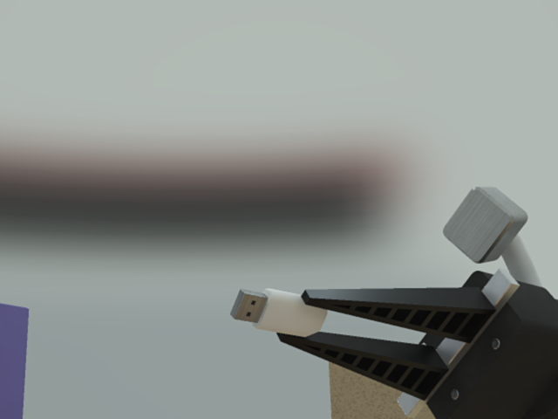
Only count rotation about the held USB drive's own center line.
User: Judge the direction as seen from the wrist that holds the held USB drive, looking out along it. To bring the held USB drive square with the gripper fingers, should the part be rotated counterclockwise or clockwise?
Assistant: Counterclockwise
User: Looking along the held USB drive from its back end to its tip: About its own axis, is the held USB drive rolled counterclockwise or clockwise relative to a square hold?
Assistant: Clockwise
